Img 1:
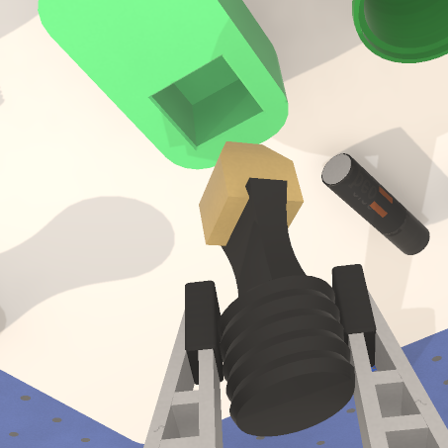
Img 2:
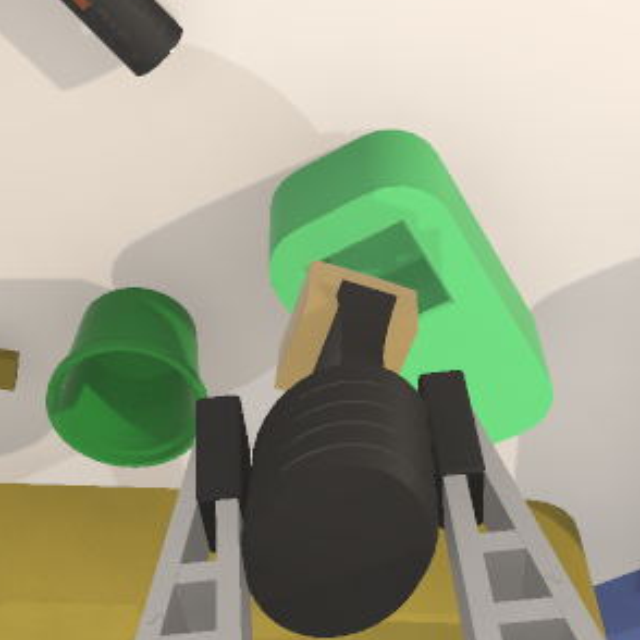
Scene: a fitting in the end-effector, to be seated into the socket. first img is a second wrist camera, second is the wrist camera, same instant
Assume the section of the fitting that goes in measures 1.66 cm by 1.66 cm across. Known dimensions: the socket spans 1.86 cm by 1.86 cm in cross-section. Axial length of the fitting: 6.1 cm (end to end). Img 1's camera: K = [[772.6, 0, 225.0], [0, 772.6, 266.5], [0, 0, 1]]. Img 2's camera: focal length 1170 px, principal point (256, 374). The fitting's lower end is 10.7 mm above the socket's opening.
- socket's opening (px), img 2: (377, 286)
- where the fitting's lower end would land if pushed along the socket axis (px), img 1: (233, 125)
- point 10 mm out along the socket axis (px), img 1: (212, 134)

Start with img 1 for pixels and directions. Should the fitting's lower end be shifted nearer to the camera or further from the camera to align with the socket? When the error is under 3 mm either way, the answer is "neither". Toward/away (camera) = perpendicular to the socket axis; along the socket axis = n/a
nearer
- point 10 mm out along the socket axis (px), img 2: (381, 322)
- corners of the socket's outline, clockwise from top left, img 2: (302, 271), (401, 223), (450, 301), (355, 345)
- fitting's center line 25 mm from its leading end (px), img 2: (343, 381)
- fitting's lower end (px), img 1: (238, 155)
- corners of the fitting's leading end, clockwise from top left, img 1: (226, 141), (262, 144), (250, 169), (215, 166)
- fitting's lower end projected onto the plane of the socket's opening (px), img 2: (345, 256)
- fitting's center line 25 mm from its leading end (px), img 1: (258, 245)
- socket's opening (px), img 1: (208, 105)

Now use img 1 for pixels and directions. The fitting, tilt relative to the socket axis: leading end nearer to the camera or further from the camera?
nearer

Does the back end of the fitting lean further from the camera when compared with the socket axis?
yes

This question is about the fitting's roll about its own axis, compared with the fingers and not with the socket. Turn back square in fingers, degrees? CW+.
-23.6°

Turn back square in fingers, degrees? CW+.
-23.6°

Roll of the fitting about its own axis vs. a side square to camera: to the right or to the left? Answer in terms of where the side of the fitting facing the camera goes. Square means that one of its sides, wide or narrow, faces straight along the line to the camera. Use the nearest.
right
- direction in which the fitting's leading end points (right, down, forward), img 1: [-0.16, -0.83, 0.54]
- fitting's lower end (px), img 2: (347, 293)
